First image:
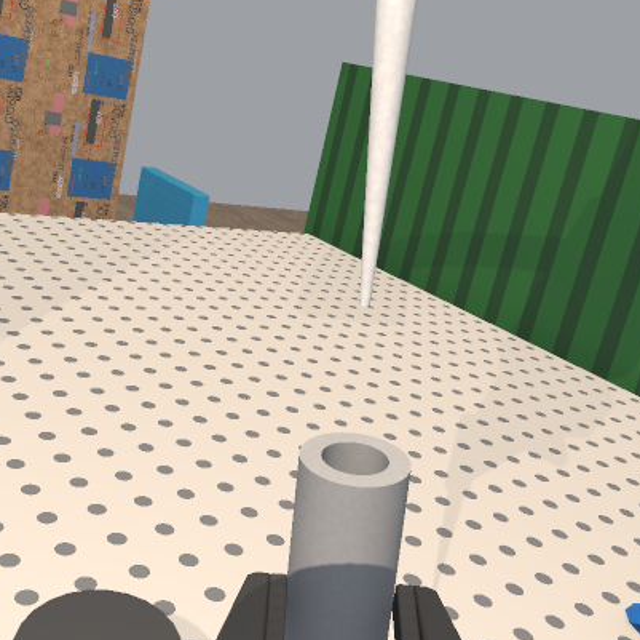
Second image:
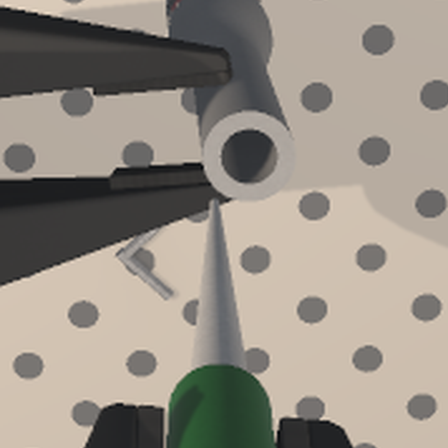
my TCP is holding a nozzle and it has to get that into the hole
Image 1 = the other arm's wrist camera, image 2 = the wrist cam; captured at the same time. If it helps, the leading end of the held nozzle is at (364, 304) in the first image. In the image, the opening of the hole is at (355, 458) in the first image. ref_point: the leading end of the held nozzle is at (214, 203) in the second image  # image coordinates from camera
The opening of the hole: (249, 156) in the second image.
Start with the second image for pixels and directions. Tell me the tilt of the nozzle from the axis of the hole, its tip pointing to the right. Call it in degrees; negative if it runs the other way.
2
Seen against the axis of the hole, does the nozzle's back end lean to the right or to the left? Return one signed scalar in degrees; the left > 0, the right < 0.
2
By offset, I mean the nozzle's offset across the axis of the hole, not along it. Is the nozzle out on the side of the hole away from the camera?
No
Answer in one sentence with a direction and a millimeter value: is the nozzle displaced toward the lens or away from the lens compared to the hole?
It is displaced 2 mm toward the lens.
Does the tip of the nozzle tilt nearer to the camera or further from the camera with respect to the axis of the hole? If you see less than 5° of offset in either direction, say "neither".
neither
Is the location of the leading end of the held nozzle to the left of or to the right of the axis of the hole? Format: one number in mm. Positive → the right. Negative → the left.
-6
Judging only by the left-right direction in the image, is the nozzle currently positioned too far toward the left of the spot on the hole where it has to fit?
Yes
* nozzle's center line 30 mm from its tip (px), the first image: (393, 28)
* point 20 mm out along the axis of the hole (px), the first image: (372, 308)
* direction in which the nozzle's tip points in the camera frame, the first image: [-0.08, 0.96, 0.28]
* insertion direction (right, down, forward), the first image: [-0.09, 0.97, 0.24]
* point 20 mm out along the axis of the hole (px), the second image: (260, 202)
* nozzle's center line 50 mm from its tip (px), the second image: (219, 384)
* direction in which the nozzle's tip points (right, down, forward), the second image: [0.05, -0.11, 0.99]
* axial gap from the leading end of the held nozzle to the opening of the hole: 22 mm
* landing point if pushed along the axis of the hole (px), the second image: (207, 152)
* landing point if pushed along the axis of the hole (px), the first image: (344, 481)
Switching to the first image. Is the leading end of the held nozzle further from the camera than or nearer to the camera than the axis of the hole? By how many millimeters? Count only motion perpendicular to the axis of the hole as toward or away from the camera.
nearer, 6 mm
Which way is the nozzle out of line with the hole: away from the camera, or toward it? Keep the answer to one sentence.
It is out of line toward the camera.
